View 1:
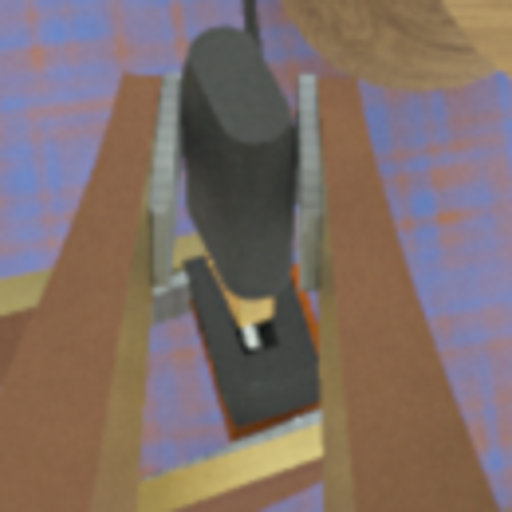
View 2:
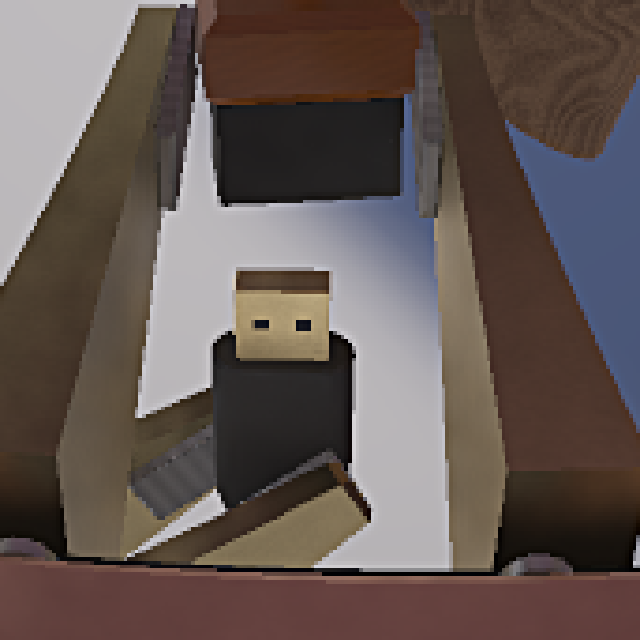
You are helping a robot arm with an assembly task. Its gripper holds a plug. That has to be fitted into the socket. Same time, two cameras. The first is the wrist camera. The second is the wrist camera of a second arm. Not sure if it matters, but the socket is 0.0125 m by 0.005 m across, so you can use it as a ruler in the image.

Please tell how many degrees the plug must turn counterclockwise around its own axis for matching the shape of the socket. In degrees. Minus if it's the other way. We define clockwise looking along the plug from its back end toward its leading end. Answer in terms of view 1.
-8

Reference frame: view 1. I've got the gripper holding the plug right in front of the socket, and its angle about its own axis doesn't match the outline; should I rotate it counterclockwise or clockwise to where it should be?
Rotate it 8° clockwise.

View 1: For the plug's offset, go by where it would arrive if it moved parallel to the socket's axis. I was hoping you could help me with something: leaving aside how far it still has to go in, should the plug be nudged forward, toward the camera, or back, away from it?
back

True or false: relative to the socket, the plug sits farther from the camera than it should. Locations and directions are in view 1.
False

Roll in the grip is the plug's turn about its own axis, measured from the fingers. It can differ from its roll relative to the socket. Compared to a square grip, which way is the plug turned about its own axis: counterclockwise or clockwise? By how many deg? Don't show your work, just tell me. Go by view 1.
Counterclockwise, 24°

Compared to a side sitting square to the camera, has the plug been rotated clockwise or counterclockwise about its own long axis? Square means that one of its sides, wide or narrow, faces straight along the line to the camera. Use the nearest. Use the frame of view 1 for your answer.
Counterclockwise

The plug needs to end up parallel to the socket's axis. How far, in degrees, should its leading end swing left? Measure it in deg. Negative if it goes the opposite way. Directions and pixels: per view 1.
-9

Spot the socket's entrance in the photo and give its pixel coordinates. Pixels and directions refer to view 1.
(249, 311)

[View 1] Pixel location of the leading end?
(238, 284)

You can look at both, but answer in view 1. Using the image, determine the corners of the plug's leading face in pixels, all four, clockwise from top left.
(204, 252), (236, 240), (274, 316), (241, 329)

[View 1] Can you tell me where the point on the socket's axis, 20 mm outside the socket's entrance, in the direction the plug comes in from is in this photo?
(225, 247)

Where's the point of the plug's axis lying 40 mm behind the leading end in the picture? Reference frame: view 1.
(238, 108)

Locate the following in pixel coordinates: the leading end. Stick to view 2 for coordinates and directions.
(282, 279)

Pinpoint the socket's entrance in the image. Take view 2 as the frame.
(303, 176)

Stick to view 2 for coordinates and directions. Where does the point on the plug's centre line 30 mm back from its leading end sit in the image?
(282, 444)

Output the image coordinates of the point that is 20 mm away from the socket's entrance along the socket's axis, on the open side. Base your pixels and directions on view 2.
(304, 316)

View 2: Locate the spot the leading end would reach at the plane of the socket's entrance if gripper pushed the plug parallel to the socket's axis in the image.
(281, 177)

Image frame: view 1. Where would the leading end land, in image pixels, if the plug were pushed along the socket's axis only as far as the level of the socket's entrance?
(255, 328)
